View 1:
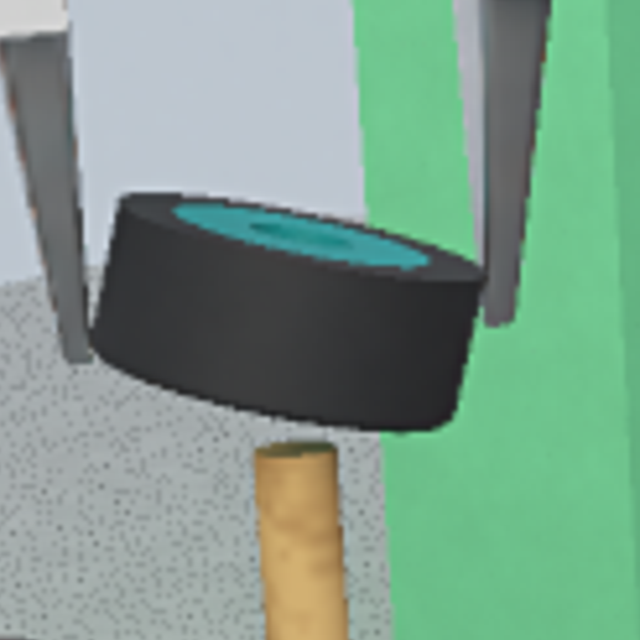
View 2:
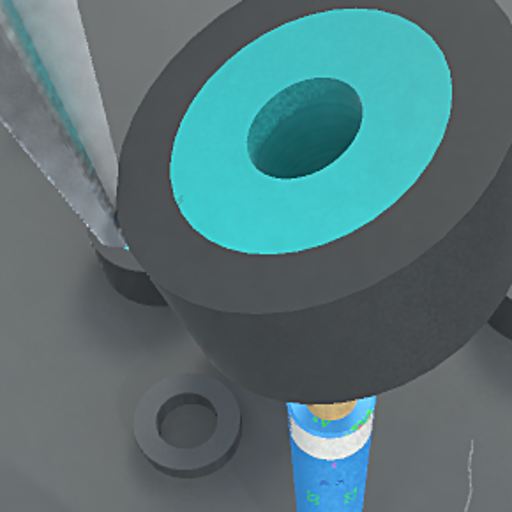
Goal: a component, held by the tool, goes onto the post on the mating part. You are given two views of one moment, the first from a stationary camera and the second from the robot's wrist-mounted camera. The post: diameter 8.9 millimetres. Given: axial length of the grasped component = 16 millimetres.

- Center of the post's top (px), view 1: (294, 448)
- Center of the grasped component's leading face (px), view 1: (270, 385)
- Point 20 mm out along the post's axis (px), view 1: (281, 262)
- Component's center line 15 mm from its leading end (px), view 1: (298, 248)
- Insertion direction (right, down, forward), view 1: [0.09, 0.97, 0.21]
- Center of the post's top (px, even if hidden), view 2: (332, 242)
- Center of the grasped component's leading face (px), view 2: (346, 250)
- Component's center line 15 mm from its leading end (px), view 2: (307, 140)
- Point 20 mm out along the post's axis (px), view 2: (334, 94)
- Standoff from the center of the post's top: 6 mm
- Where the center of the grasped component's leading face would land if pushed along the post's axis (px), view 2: (345, 285)
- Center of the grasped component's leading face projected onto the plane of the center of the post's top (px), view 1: (274, 439)

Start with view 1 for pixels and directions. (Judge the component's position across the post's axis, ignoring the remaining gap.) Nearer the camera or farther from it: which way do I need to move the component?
Nearer the camera.

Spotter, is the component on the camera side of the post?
No

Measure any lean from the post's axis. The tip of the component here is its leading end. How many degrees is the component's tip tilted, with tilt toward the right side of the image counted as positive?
-16°

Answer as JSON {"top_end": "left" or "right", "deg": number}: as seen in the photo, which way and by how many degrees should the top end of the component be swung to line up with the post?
{"top_end": "left", "deg": 16}

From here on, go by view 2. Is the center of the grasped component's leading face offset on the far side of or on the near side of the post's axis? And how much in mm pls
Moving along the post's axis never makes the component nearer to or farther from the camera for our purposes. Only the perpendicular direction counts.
Near side, 6 mm

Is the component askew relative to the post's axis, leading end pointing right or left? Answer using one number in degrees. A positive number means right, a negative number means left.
+16

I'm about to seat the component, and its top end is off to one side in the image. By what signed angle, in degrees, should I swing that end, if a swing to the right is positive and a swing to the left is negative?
16°
